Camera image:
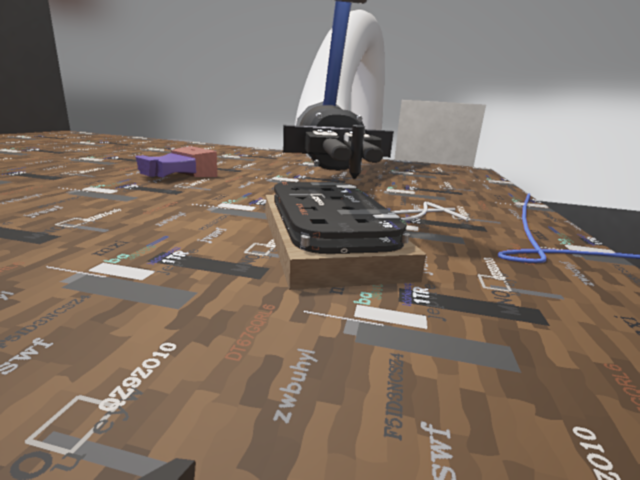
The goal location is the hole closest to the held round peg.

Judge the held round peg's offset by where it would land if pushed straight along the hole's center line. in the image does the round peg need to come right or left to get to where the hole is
left
